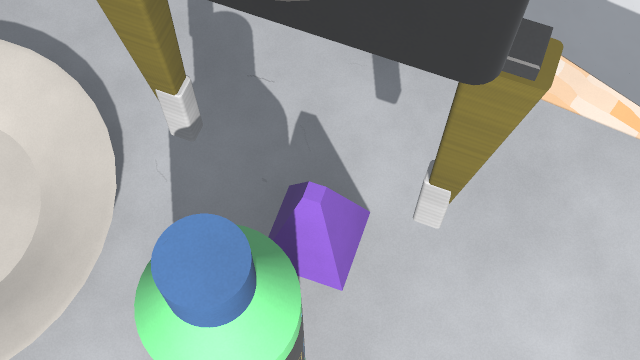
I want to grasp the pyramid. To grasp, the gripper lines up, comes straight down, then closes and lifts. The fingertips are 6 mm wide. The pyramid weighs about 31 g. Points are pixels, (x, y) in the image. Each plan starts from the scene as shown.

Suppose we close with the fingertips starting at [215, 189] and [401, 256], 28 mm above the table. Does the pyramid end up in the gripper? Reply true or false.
true

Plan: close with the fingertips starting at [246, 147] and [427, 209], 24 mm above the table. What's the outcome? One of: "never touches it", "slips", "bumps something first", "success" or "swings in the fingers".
never touches it

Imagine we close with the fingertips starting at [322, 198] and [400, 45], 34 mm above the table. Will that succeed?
No

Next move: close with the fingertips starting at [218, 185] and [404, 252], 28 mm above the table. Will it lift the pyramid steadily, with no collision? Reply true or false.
true

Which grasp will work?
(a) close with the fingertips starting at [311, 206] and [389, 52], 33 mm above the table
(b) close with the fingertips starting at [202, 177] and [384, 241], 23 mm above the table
(b)

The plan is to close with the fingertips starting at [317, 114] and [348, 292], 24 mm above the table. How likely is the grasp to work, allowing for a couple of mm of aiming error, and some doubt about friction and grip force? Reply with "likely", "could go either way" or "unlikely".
could go either way
